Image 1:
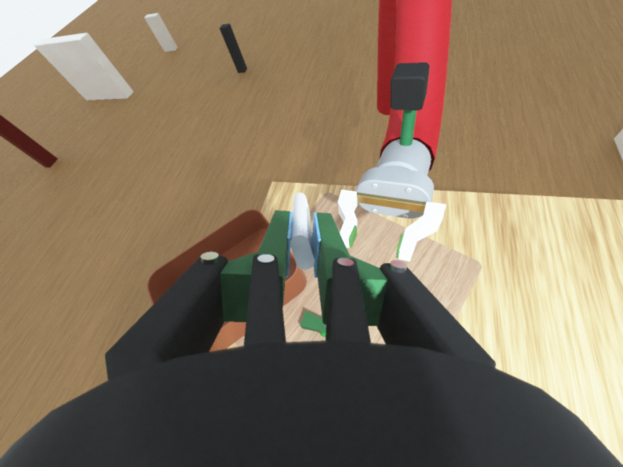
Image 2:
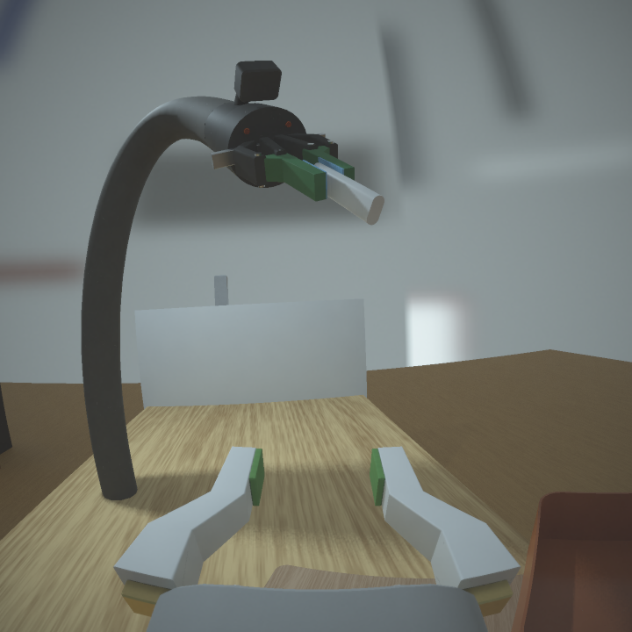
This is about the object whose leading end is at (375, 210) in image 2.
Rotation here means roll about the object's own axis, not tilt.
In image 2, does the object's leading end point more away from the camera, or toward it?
Toward
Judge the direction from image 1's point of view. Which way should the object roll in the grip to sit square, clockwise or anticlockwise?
Clockwise
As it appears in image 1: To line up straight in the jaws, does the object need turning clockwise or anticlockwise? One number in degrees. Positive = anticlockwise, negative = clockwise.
-19
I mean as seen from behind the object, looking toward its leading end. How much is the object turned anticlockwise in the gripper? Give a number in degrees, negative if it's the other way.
19
